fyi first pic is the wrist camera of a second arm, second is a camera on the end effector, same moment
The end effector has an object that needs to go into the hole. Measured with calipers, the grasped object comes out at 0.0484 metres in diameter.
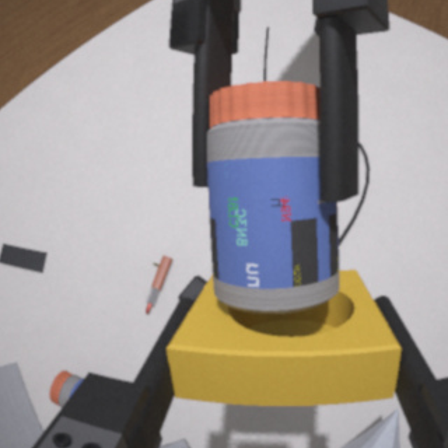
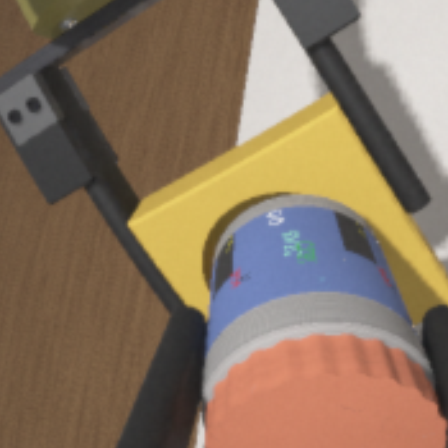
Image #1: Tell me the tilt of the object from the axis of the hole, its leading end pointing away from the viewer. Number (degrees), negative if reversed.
-5
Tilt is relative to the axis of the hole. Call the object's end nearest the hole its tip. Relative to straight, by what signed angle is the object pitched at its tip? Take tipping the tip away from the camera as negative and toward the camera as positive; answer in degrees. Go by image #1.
+5°
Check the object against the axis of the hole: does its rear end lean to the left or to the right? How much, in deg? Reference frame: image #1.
left, 2°
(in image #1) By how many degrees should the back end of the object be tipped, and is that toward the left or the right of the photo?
2°, toward the right.
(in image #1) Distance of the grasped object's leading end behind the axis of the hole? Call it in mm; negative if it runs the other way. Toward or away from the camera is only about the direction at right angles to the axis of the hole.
-1.1
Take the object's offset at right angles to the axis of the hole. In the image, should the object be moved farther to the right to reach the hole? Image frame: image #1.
Yes
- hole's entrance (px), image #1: (291, 305)
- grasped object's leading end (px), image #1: (276, 292)
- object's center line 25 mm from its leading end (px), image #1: (274, 231)
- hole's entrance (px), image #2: (284, 267)
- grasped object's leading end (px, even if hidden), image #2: (298, 266)
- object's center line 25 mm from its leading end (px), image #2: (305, 314)
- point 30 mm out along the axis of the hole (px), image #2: (281, 319)
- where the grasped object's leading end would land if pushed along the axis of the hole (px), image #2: (298, 256)
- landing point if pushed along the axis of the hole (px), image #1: (277, 307)
